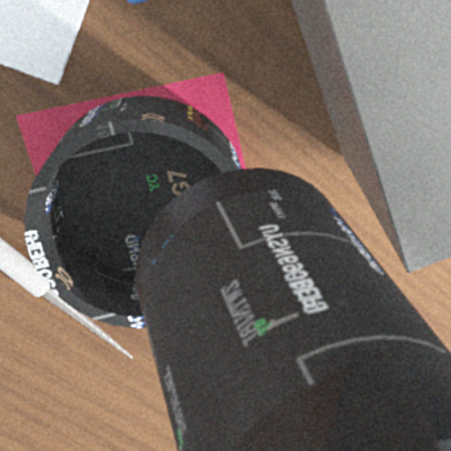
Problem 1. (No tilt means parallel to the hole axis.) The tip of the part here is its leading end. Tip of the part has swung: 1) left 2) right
1
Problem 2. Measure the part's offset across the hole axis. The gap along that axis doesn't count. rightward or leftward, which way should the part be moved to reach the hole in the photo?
leftward
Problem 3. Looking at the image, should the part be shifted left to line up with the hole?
Yes
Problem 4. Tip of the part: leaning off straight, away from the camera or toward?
Toward
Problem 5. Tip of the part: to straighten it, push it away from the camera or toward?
Away
